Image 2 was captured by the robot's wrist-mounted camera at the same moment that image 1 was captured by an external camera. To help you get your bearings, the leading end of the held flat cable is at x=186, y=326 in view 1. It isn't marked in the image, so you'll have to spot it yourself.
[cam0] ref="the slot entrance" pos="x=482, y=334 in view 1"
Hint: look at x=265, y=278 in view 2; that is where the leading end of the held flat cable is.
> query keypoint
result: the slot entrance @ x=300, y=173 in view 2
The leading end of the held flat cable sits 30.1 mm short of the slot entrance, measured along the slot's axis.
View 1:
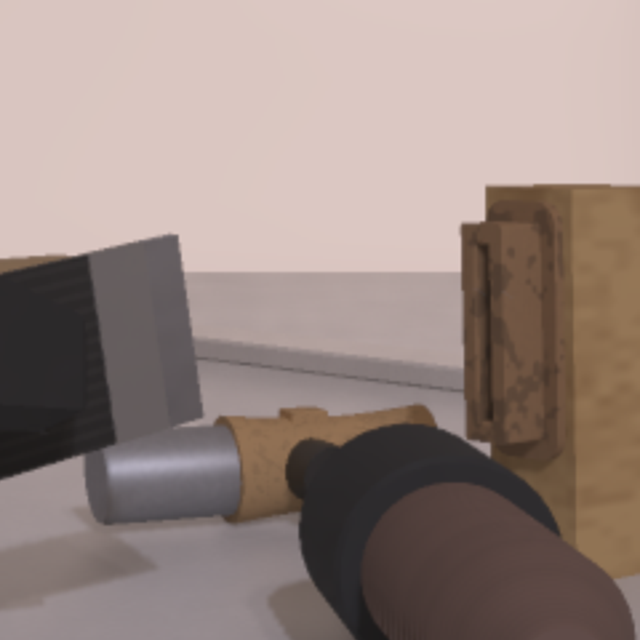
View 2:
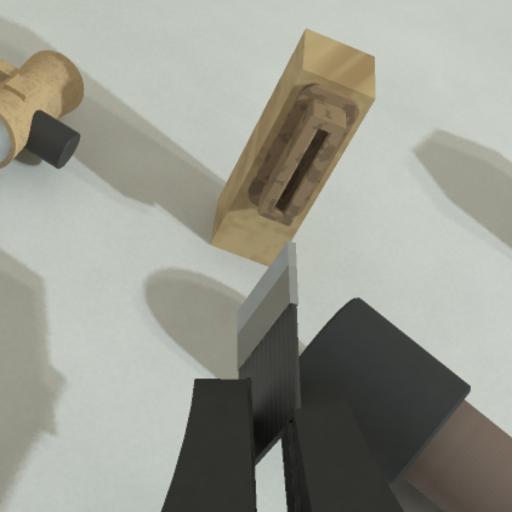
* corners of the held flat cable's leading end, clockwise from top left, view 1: x=168, y=233, x=178, y=234, x=204, y=417, x=194, y=416

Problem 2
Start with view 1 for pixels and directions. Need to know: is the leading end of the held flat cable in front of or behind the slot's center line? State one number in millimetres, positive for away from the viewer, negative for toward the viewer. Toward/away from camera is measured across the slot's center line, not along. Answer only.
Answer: 4.5

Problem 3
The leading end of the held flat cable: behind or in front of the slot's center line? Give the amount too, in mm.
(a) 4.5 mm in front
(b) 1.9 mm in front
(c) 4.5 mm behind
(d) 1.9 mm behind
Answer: c
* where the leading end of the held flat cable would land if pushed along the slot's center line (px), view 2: x=278, y=151
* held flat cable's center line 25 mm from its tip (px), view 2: x=268, y=442

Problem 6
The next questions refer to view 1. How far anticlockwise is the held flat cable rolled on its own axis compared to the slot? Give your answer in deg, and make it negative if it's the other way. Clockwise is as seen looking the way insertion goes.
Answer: -1
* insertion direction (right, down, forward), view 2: [0.11, -0.63, 0.77]
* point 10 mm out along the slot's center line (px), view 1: x=401, y=341

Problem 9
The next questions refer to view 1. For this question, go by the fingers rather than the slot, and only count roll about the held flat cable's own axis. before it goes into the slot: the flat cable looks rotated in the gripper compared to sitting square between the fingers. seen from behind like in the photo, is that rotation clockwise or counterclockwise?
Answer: clockwise

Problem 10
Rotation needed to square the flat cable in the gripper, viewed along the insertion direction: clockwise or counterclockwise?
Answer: Counterclockwise
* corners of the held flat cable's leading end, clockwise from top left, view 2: x=287, y=240, x=295, y=242, x=244, y=313, x=237, y=311

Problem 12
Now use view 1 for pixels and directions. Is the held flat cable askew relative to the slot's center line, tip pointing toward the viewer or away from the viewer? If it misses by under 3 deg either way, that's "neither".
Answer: away
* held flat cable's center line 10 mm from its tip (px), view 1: x=99, y=350
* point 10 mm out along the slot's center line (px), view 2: x=297, y=211

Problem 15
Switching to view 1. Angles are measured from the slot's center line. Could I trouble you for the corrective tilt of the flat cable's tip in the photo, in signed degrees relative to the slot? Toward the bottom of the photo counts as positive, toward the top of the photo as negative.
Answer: +8°

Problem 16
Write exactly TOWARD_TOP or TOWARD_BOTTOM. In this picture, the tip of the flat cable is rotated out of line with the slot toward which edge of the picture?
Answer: TOWARD_TOP
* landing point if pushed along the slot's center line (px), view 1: x=449, y=307

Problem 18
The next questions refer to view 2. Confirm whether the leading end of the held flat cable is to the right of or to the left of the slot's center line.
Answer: left

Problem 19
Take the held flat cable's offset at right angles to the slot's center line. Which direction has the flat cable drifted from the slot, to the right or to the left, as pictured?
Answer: It has drifted to the left.
